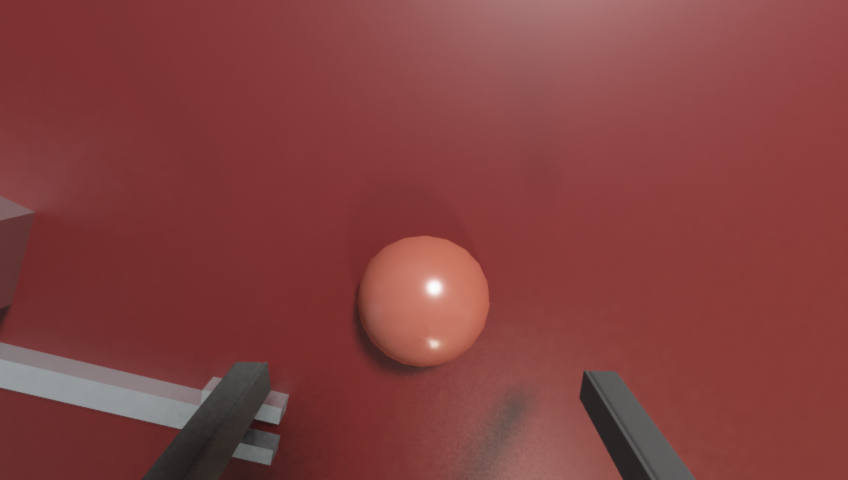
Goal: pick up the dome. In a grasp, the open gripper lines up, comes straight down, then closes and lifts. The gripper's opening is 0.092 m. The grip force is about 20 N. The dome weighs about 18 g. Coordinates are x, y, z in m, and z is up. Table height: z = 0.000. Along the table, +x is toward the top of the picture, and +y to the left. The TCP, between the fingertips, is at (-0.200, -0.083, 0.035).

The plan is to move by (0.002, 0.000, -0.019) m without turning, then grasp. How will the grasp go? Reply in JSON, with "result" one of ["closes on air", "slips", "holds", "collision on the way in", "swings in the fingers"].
{"result": "slips"}

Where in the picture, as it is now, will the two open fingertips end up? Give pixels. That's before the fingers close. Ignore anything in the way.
(291, 335) and (562, 342)

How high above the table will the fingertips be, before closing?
0.016 m

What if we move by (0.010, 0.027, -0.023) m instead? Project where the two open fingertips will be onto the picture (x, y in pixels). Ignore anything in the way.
(214, 309) and (479, 315)

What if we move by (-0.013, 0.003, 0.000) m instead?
(266, 413) and (567, 421)

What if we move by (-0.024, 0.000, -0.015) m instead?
(294, 406) and (557, 413)

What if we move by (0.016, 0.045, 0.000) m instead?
(105, 325) and (427, 333)
